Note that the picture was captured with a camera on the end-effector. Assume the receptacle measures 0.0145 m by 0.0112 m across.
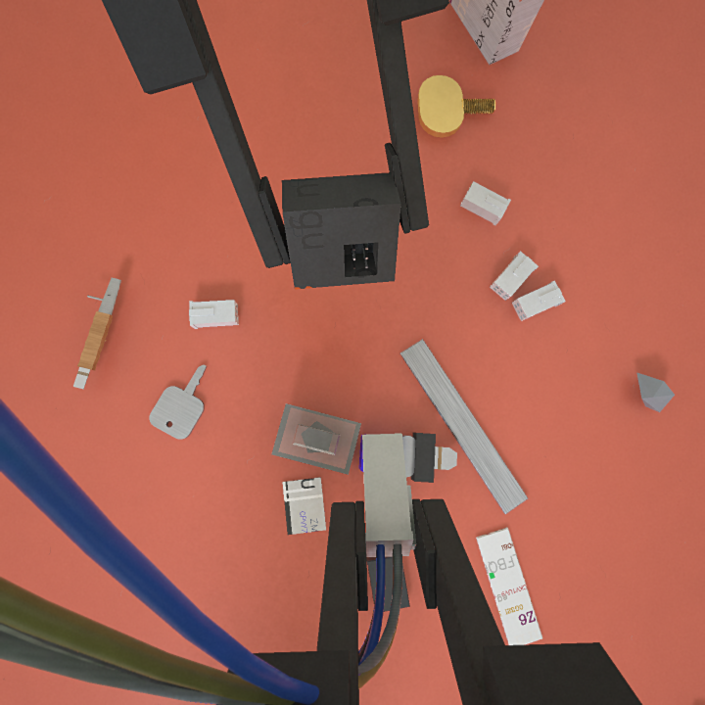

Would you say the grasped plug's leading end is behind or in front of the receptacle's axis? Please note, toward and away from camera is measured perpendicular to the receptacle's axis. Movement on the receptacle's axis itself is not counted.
Behind
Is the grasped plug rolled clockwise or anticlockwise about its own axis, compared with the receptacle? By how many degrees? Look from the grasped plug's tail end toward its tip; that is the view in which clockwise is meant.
1° anticlockwise
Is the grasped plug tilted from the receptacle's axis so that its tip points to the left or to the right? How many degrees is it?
4° right
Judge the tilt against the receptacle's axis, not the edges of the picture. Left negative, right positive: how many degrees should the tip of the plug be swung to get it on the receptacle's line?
-4°
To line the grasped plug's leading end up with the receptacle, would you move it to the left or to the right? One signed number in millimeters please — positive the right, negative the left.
2.3
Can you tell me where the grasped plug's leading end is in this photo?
(381, 444)
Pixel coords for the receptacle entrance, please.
(361, 260)
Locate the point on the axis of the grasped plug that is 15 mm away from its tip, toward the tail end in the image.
(385, 496)
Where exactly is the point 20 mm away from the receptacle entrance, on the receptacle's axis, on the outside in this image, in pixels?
(368, 305)
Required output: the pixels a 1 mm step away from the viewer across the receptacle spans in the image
2.2
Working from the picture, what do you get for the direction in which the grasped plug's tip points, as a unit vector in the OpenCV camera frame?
[-0.02, -0.81, 0.59]
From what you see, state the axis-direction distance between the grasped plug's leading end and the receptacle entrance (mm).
59.3
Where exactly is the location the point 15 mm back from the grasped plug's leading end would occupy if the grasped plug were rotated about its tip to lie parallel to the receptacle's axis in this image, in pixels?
(389, 495)
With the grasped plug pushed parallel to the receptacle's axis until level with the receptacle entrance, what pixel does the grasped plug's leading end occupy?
(359, 293)
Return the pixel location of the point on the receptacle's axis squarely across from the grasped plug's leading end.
(385, 417)
